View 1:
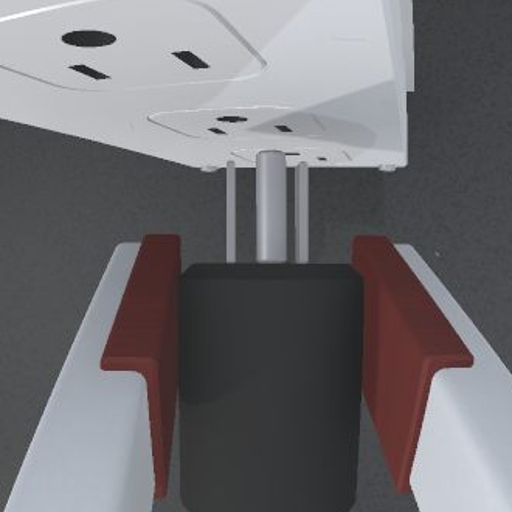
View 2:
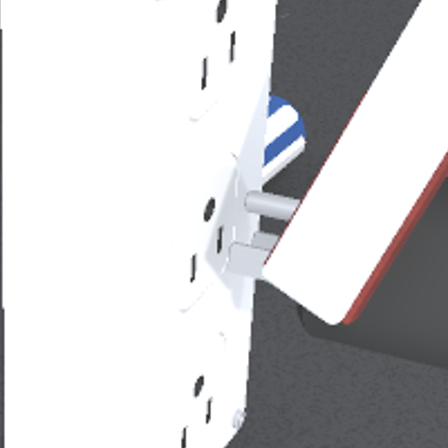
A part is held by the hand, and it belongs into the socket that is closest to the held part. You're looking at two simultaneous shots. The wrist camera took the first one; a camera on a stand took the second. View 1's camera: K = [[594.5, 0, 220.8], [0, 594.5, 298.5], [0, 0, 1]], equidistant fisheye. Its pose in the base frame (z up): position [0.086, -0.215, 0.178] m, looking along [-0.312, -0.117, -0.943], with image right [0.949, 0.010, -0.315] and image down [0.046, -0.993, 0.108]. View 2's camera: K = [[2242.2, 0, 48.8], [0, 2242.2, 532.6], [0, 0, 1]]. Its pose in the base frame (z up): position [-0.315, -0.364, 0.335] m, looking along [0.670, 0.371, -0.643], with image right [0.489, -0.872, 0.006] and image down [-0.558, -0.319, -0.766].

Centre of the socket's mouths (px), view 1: [242, 125]
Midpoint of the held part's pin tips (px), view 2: [244, 227]
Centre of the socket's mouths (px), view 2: [208, 233]
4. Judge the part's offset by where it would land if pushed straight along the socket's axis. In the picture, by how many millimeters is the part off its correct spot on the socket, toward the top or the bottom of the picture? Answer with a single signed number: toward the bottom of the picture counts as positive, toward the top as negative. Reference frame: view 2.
-3.4 mm
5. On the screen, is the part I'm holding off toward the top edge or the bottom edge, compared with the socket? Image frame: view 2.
top
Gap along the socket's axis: 6.1 mm
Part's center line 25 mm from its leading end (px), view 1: [268, 304]
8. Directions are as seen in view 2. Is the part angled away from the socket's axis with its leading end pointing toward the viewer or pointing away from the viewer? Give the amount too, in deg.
0°
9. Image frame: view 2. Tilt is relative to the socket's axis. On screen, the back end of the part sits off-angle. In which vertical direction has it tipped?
Up
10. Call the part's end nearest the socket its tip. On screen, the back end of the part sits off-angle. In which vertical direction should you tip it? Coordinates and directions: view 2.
Down
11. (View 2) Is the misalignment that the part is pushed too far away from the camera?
Yes
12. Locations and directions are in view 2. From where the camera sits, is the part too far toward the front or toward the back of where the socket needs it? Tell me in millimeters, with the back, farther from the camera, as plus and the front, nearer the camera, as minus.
+3.6 mm
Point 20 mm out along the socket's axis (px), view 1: [241, 238]
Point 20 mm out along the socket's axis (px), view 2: [293, 259]
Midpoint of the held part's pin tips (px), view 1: [268, 158]
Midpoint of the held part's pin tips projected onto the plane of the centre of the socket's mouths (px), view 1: [268, 123]
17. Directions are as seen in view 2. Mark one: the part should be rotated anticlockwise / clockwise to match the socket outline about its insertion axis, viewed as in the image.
anticlockwise
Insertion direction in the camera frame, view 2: [-0.87, -0.32, 0.37]
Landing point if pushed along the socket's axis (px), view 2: [218, 219]
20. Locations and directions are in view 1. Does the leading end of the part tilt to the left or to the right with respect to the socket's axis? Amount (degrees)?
1° left
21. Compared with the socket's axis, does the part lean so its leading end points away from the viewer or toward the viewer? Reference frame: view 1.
Away
